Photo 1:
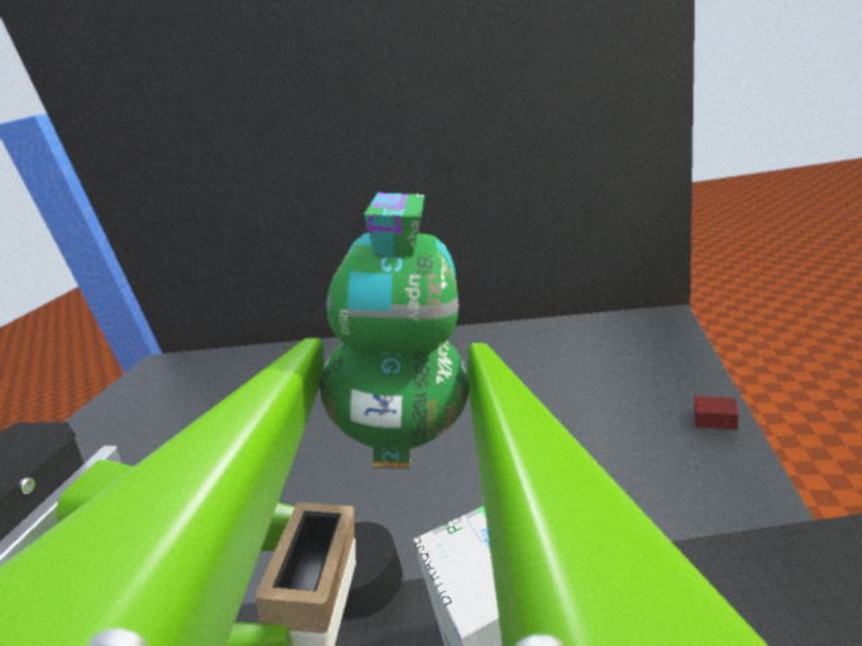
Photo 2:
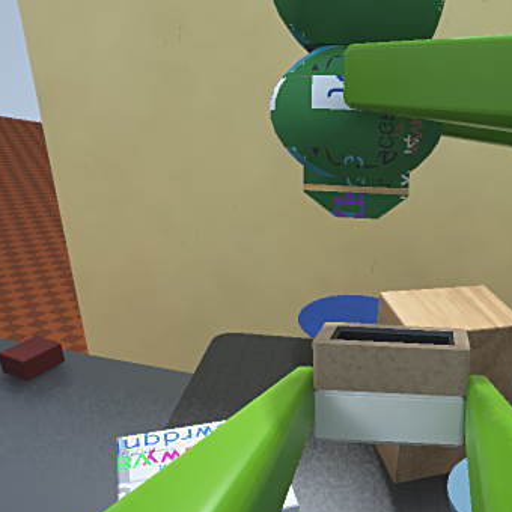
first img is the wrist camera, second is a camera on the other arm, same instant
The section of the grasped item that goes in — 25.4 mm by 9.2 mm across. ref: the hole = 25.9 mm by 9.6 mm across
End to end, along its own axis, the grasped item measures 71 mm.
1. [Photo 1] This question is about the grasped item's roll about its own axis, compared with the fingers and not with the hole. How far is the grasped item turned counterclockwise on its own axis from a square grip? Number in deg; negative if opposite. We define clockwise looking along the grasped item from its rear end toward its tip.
-1

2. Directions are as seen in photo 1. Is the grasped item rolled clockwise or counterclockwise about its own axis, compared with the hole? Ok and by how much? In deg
4 degrees counterclockwise

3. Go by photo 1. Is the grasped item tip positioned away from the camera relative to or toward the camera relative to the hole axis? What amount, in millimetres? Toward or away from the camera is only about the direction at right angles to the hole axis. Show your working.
Photo 1: tip at x=394, y=456, hole at x=309, y=547
Photo 2: tip at x=357, y=217, hole at x=393, y=335
Let g be the gap along the axis, d the offset away from photo 1's camera, and s the offset to the right in photo 1
s ≈ 24.4 mm
In photo 1 it looks 19.6 mm out along the axis: 0.7 g + 0.71 d - 0.07 s = 19.6
In photo 2 it looks 29.7 mm out along the axis: 0.96 g - 0.05 d + 0.27 s = 29.7
Solving: g = 24.4 mm, d = 6.0 mm
=> 6.0 mm away
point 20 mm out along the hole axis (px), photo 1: x=305, y=490
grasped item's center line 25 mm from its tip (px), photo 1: x=395, y=378
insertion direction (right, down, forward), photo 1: [-0.04, 0.93, 0.38]
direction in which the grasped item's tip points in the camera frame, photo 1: [-0.04, 0.93, 0.38]
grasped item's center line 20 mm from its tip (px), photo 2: x=358, y=133
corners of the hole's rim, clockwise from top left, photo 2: x=341, y=327, x=449, y=332, x=450, y=344, x=334, y=338
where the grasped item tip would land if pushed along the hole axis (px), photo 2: x=355, y=310
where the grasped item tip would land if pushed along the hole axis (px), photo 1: x=394, y=523

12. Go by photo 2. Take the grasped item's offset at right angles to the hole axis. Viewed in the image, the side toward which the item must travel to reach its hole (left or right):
Right

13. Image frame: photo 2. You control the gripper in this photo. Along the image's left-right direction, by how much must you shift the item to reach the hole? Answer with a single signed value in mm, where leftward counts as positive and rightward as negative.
-9.6 mm
